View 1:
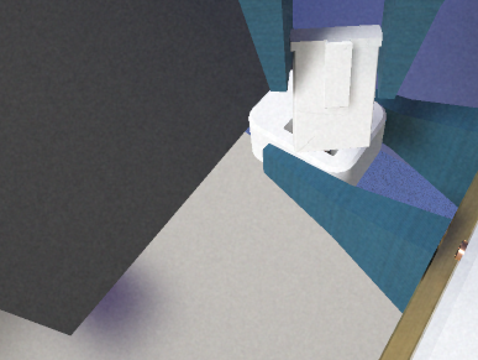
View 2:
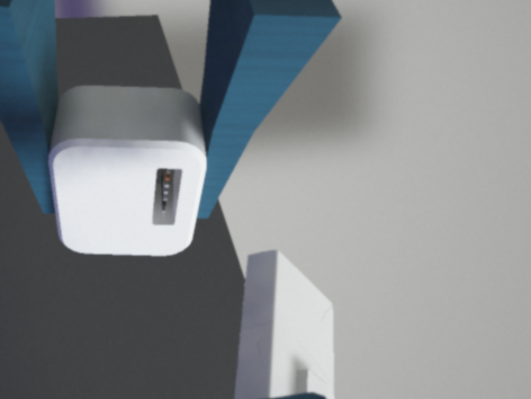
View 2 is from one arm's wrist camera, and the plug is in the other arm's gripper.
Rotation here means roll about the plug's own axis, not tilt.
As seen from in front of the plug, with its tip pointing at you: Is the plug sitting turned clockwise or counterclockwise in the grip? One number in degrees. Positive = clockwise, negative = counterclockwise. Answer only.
11.6
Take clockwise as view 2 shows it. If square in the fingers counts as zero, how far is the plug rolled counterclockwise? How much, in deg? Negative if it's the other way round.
11.6
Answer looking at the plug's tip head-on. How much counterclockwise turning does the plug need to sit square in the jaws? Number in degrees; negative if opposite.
11.6
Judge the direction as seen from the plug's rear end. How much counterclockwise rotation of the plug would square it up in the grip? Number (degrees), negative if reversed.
-11.6
